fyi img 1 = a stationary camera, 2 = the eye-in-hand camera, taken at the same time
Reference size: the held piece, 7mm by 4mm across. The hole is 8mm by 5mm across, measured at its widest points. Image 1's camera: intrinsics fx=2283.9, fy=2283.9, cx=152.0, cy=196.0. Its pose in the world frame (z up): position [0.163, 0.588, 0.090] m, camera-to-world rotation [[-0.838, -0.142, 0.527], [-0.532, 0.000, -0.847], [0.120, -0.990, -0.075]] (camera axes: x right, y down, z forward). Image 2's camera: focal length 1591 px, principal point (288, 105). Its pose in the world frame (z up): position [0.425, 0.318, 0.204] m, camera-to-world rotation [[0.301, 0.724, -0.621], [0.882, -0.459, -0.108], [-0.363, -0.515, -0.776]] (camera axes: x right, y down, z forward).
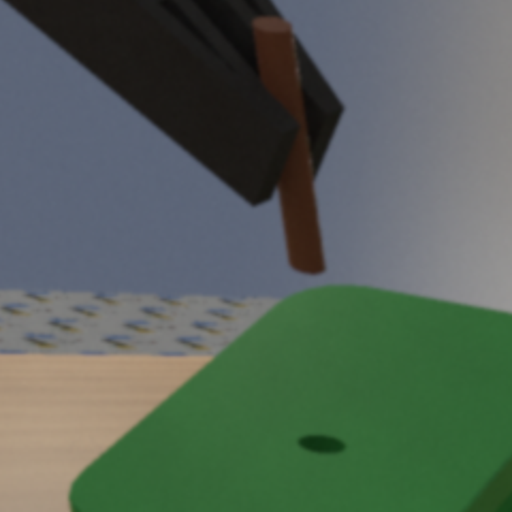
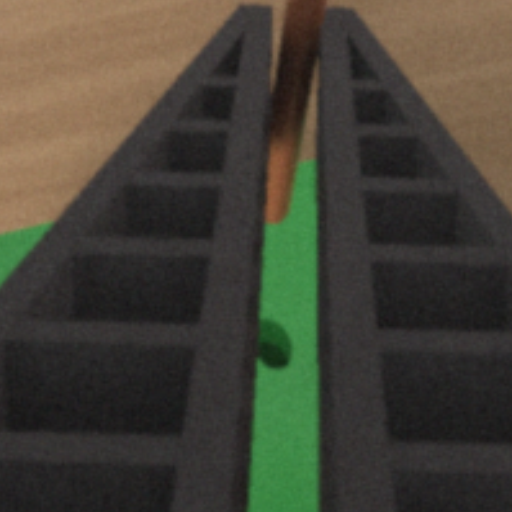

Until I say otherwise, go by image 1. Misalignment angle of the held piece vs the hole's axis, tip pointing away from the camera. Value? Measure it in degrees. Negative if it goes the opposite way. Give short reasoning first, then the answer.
Tip at (307, 265)
30 mm back along its center line: (280, 83)
If it were straight, that would be at (291, 75)
The difference has a component of 6.4 px nearer to the camera
At about 2.56 px/mm, that's 6.4 / 2.56 = 2.5 mm
Its back end leans asin(2.5 / 30) = 5° that way, so its tip points further from the camera
Answer: 5
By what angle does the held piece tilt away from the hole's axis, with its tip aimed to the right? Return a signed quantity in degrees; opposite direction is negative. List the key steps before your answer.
Tip at (307, 265)
30 mm back along its center line: (280, 83)
If it were straight, that would be at (291, 75)
The difference has a component of 11.5 px to the left
At about 7.1 px/mm, that's 11.5 / 7.1 = 1.6 mm
Its back end leans asin(1.6 / 30) = 3° that way, so its tip points to the right
Answer: 3
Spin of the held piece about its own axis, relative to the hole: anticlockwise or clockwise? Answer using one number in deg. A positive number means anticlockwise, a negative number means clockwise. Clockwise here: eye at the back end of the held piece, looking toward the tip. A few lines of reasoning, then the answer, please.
Across its tip, its midline runs from (297, 271) to (317, 259)
Matched to the hole, that would run from (300, 272) to (313, 258)
So it's rolled about 19° clockwise
Answer: -19
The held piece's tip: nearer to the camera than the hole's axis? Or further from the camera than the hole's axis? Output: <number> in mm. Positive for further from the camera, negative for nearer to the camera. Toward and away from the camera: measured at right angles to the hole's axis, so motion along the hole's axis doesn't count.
-0.1
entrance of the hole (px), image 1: (321, 444)
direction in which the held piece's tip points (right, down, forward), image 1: [0.16, 0.87, 0.47]
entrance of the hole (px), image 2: (271, 343)
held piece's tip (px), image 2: (273, 200)
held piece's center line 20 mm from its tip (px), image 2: (293, 81)
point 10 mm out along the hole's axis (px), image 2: (271, 300)
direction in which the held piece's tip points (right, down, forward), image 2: [-0.11, 0.67, 0.73]
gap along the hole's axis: 30.4 mm
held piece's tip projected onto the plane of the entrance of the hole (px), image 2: (272, 343)
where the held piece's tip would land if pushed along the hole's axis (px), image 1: (321, 444)
